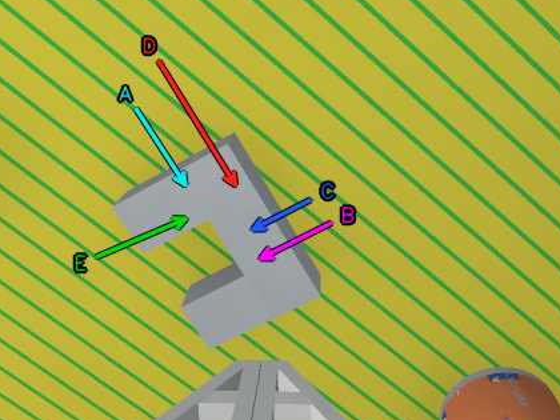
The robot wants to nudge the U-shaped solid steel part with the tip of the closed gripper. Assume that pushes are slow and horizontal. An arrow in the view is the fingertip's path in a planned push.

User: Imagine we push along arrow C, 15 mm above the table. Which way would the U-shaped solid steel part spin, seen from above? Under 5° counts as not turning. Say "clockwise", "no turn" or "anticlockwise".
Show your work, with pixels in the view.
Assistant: The push goes from (310, 200) to (253, 229).
In the view, it goes mostly left.
The center of mass is at (228, 239).
The push's line passes through the center of mass.
Pushing left, through the center of mass, slides it with almost no turn.
Answer: no turn
